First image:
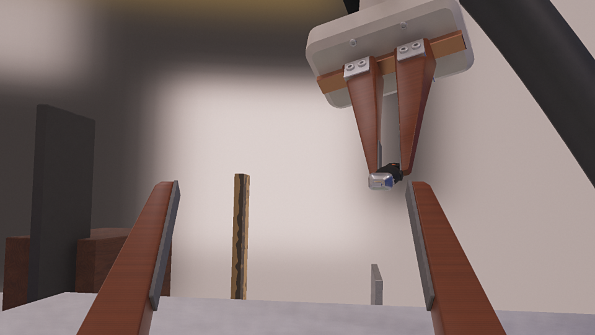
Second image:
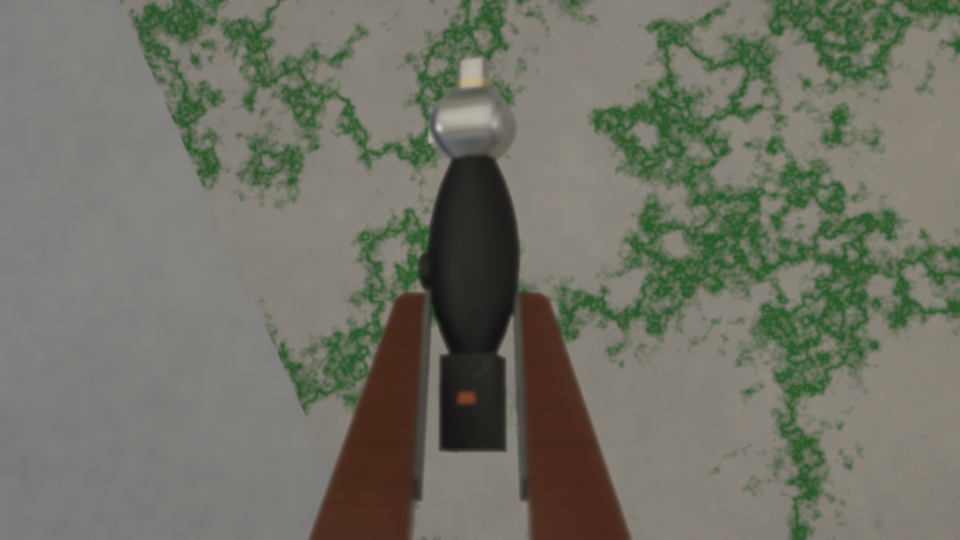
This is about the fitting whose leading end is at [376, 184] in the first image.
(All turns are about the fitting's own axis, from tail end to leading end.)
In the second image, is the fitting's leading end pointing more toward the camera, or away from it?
away
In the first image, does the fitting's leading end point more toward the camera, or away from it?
toward
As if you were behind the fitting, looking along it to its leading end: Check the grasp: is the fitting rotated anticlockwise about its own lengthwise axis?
yes
